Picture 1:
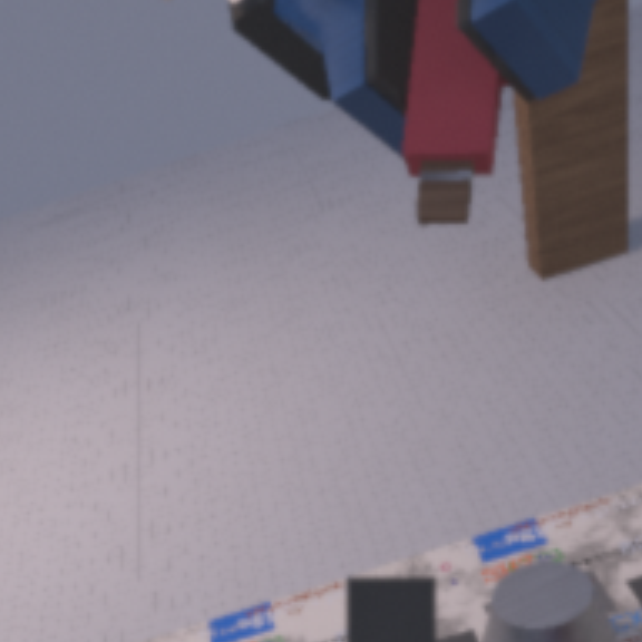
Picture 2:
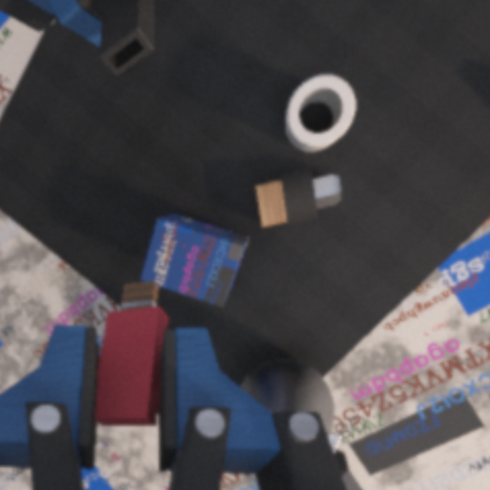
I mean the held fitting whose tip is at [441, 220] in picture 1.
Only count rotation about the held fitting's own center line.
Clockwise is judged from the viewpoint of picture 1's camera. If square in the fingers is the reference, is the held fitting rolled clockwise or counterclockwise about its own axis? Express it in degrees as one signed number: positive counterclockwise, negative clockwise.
-24.7
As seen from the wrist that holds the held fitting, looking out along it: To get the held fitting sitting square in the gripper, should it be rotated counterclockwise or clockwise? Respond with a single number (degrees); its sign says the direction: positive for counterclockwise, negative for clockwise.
-24.7
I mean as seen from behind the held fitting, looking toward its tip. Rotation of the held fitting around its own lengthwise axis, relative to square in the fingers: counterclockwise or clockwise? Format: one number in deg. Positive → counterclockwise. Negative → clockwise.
+24.7
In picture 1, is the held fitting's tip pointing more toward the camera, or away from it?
toward
